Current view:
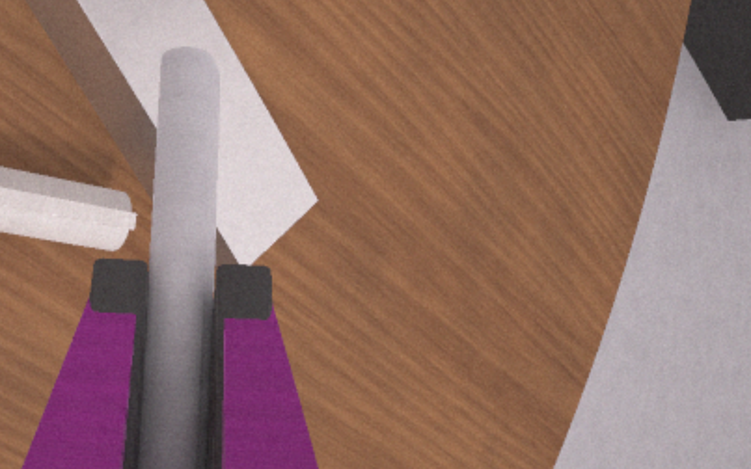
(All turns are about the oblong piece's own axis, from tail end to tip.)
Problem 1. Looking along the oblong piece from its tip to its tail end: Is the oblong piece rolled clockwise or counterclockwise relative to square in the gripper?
clockwise
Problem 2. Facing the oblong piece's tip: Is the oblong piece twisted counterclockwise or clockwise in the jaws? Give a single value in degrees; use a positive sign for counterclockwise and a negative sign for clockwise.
-14
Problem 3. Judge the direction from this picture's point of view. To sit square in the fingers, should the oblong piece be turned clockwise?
yes
